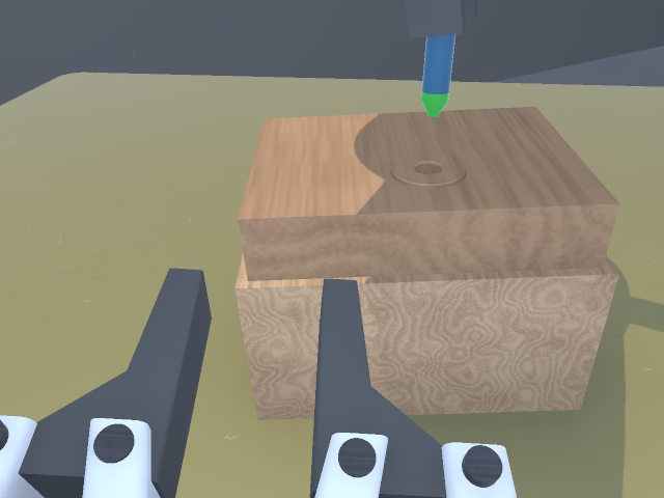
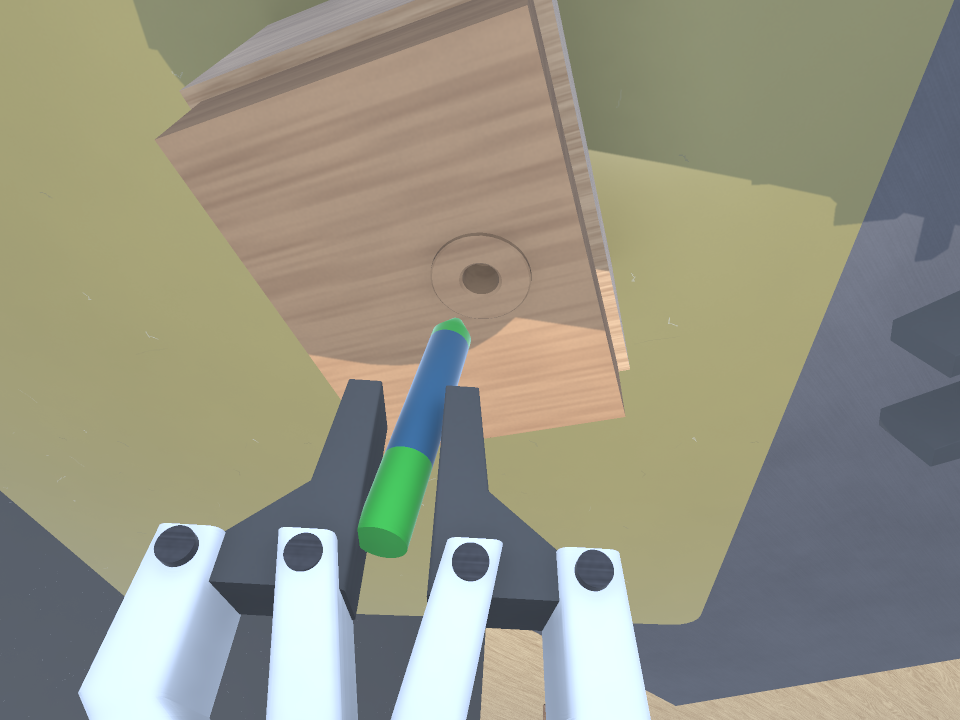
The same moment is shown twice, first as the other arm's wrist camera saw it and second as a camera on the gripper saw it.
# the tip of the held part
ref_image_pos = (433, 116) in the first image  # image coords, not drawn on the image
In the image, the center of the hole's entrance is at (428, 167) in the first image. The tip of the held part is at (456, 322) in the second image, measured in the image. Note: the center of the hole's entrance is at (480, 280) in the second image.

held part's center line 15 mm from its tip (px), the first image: (438, 61)
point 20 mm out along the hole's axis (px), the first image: (431, 100)
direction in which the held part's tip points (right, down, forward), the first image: [-0.02, 0.88, 0.47]
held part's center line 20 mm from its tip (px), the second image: (431, 394)
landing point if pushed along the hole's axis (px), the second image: (463, 280)
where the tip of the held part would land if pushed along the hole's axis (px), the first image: (430, 162)

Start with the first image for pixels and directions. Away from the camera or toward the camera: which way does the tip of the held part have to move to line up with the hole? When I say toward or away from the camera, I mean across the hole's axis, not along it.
toward

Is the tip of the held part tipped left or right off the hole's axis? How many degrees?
left, 3°

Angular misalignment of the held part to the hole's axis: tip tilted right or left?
left

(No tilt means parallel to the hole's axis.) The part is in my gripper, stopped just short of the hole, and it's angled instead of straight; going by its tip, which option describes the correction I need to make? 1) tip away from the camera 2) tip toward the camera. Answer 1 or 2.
1

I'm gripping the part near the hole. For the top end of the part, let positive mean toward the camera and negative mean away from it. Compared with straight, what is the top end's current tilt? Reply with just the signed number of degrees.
-6
